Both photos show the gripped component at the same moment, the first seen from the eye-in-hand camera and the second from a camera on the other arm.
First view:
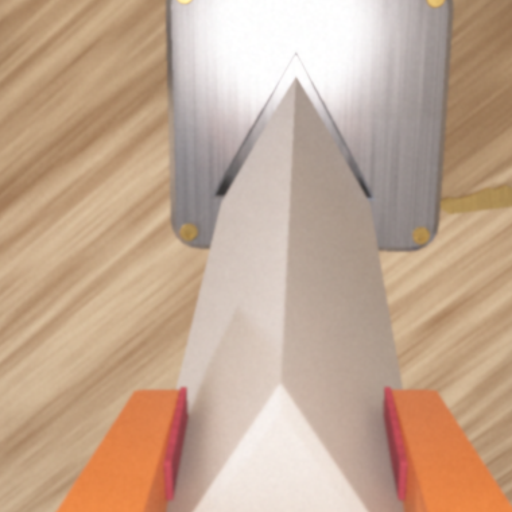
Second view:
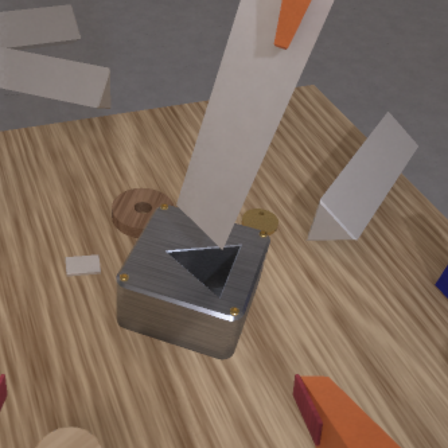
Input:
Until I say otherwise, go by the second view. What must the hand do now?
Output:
Tilt the gripped component's tail end 9 degrees left and 3 degrees farther from the camera, pivoting on its leading end. Move the gripped component 2.0 mm right. Then push it straight in.
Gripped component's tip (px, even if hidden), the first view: [295, 160]
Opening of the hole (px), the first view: [294, 151]
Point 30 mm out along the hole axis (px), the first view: [295, 167]
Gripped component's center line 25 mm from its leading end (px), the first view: [294, 195]
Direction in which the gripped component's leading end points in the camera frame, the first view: [0.02, -0.45, 0.89]
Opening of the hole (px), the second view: [209, 263]
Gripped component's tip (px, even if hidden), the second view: [212, 221]
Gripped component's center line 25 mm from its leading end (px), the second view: [226, 186]
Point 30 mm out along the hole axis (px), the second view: [215, 224]
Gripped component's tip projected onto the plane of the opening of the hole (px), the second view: [205, 262]
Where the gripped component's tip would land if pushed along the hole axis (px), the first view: [294, 144]
